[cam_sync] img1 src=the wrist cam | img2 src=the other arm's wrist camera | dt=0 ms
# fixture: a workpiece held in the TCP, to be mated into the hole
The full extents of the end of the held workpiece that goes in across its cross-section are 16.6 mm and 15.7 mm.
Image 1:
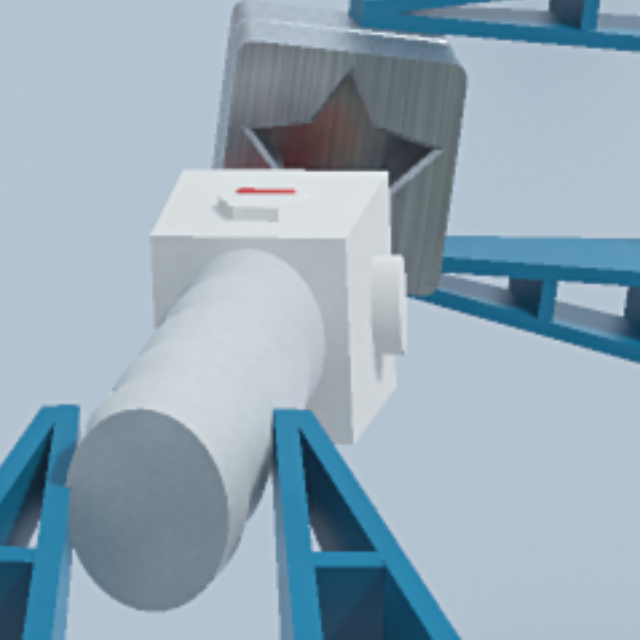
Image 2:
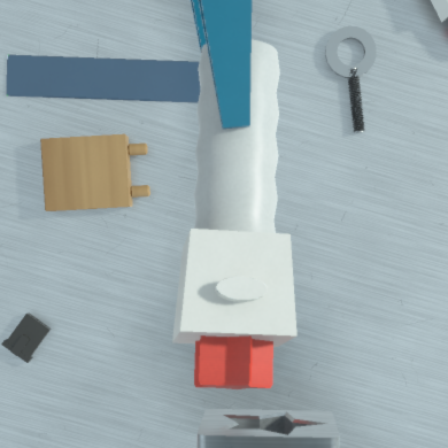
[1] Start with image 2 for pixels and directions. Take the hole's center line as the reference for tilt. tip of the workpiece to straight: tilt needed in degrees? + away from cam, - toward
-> +13°
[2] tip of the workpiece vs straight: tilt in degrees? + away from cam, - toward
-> -13°
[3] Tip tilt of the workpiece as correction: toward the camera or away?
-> As correction, the tip should be tilted 13° away from the camera.
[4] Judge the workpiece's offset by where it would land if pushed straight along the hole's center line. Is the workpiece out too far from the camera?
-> Yes
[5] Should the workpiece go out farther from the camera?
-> No
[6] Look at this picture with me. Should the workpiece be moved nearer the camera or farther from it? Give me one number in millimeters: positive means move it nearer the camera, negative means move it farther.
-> +3.4 mm
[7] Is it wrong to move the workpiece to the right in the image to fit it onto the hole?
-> No
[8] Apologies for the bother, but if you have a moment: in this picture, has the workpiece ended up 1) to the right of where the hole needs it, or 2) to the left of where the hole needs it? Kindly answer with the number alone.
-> 2
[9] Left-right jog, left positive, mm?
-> -7.8 mm
